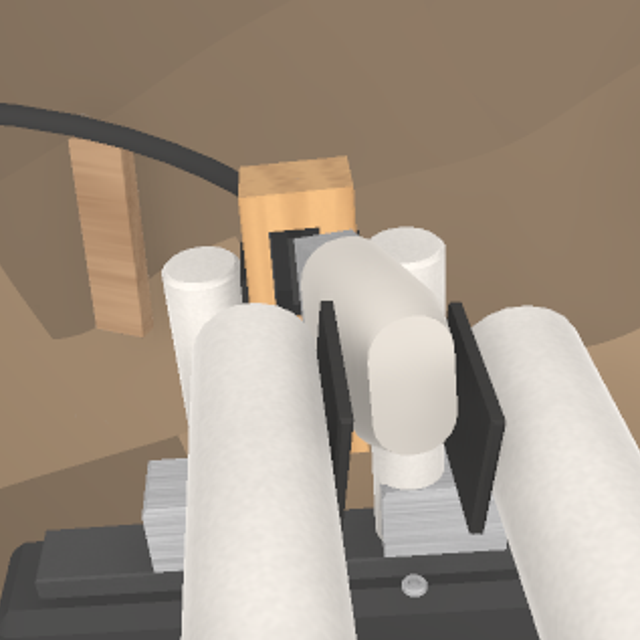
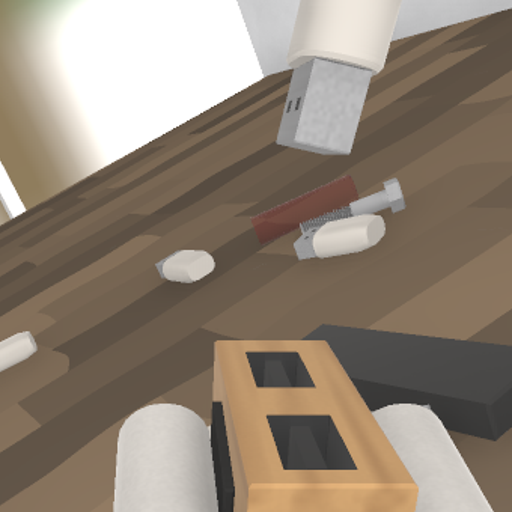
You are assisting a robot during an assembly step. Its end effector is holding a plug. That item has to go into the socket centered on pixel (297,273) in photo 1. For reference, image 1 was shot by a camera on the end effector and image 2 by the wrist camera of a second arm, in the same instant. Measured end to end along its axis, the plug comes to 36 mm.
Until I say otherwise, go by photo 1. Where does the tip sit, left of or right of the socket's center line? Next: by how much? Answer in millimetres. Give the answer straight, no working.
Right, 4.1 mm
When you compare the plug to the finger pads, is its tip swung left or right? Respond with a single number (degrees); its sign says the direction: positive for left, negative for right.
9
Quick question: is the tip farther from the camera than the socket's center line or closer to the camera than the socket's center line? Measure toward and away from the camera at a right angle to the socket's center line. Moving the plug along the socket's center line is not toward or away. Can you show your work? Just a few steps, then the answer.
Photo 1: tip at (327, 287), socket at (297, 273)
Photo 2: tip at (310, 148), socket at (278, 368)
Let g be the gap along the axis, d the offset away from photo 1's camera, and s the offset to the right in photo 1
s ≈ 4.1 mm
In photo 1 it looks 2.1 mm out along the axis: 0.4 g + 0.92 d - 0.03 s = 2.1
In photo 2 it looks 31.2 mm out along the axis: 0.94 g - 0.33 d + 0.06 s = 31.2
Solving: g = 29.3 mm, d = -10.3 mm
Answer: Closer
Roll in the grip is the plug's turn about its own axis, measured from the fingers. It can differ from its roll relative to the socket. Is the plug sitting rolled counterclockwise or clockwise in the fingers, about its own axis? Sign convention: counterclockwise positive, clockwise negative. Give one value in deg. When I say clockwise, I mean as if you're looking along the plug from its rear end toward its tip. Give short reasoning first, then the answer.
Across its tip, its midline runs from (299, 292) to (355, 282)
Square in the fingers, that would run from (298, 288) to (355, 286)
So it's rolled about 8° counterclockwise
Answer: 8
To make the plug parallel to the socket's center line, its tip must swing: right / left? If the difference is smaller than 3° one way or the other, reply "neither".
Right
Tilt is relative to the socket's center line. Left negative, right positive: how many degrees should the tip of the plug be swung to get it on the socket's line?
12°
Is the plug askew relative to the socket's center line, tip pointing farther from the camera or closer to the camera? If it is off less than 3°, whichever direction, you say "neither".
Farther
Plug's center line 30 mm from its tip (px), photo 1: (396, 367)
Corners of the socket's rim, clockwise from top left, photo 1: (268, 232), (319, 227), (326, 313), (276, 317)
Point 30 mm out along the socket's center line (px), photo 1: (303, 360)
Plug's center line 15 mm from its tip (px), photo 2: (340, 32)
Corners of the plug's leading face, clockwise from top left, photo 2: (275, 143), (293, 141), (349, 154), (325, 154)
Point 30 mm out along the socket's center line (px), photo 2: (295, 150)
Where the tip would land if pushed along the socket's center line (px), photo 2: (294, 346)
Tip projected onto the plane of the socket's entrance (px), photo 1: (317, 210)
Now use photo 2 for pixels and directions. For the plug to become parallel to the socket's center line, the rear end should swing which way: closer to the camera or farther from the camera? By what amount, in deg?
Closer, 8°
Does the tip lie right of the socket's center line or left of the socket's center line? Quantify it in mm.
Right, 2.1 mm
